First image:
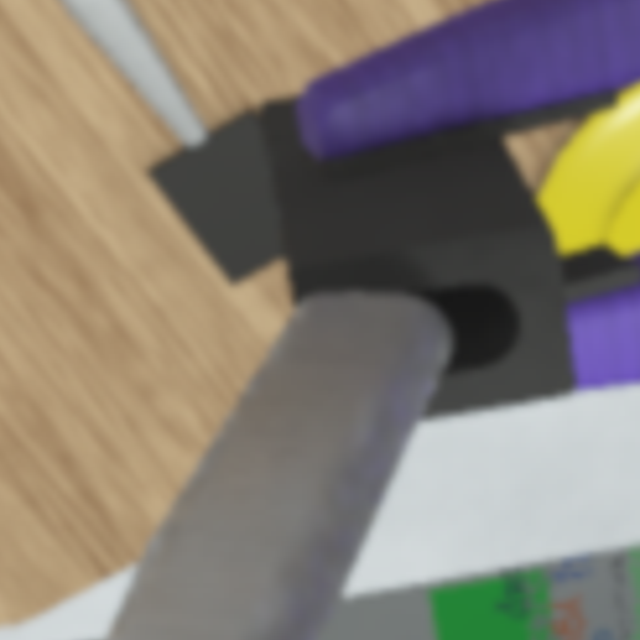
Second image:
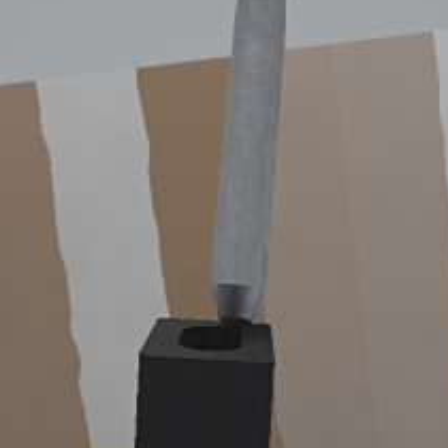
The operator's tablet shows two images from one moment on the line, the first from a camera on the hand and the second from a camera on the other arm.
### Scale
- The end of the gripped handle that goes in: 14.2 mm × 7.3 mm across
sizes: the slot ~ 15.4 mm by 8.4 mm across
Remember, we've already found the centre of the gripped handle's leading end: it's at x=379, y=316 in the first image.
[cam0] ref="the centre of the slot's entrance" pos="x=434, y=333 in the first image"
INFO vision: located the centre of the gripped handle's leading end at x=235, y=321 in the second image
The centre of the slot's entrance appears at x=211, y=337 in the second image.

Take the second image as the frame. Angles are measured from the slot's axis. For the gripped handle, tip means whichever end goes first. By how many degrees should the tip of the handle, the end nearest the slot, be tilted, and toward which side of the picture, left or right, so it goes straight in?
2° to the right
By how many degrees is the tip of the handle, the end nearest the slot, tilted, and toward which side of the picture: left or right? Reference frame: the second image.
2° to the left
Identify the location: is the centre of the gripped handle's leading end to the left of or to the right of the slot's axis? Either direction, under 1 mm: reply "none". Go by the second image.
right
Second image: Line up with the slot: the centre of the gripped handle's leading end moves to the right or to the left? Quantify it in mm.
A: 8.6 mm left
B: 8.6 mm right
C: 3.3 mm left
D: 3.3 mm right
C
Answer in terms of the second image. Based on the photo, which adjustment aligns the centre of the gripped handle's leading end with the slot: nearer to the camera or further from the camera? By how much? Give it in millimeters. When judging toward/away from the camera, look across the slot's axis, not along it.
nearer, 4.6 mm
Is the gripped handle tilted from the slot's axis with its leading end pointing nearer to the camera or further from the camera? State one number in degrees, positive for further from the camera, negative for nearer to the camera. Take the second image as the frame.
-19
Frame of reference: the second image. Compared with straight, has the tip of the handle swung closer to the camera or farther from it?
closer
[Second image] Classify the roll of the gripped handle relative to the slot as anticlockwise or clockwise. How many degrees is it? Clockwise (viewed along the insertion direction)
clockwise, 6 deg
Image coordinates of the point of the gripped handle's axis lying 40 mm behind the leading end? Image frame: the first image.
x=258, y=542
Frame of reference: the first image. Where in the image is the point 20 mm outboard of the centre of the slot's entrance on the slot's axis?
x=469, y=432
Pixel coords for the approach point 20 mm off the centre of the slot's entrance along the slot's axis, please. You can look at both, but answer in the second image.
x=219, y=190
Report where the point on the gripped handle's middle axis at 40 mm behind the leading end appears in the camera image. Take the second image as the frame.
x=257, y=58
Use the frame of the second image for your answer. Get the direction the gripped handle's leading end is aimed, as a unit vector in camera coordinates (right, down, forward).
[-0.08, 0.97, -0.24]
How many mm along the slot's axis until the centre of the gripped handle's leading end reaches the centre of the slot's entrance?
1.5 mm
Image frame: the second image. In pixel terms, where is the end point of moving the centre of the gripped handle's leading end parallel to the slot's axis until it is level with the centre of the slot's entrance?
x=235, y=331
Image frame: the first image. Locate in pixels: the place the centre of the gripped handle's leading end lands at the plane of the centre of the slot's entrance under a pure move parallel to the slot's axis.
x=377, y=309
